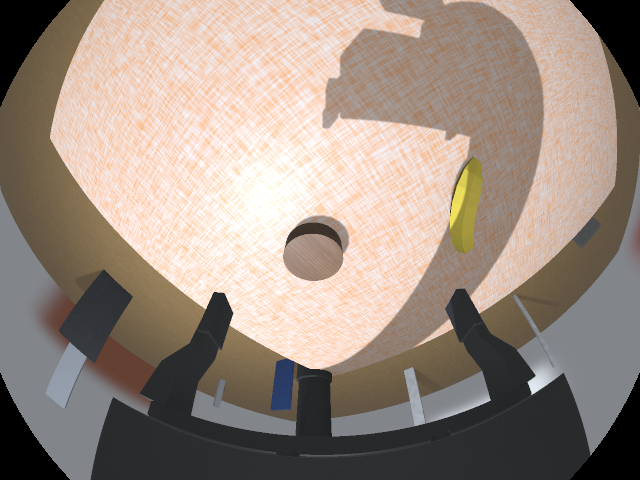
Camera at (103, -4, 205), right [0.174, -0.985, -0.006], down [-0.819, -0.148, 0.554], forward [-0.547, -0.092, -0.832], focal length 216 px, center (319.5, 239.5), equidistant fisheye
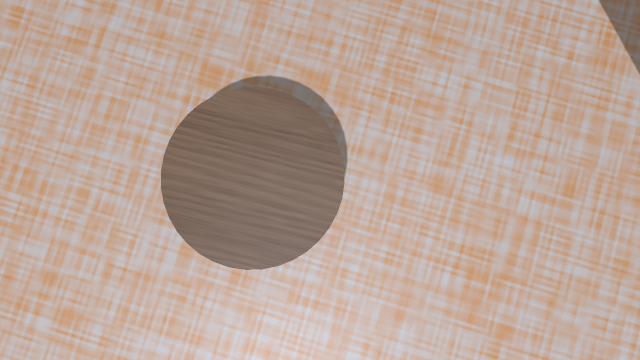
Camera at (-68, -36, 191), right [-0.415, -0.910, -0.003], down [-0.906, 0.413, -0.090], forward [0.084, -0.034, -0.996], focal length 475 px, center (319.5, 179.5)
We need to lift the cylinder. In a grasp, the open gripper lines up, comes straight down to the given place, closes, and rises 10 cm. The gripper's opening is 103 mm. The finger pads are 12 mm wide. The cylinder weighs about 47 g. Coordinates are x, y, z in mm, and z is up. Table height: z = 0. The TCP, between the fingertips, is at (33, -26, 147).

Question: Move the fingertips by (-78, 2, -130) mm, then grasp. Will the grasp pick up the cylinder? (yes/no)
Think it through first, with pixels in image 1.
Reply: Open fingertips: (271, 257) and (362, 257)
Their height above the table: 17 mm
Way in: clear.
The fingers overlap it by 6 mm from their tips.
Width at the pads: 65 mm
Once gripped, the pads press on it head-on.
Weight: about 47 g
Center of mass: (313, 252), 3 mm horizontally from the middle of where it's gripped
The pads can hold that.
Answer: yes
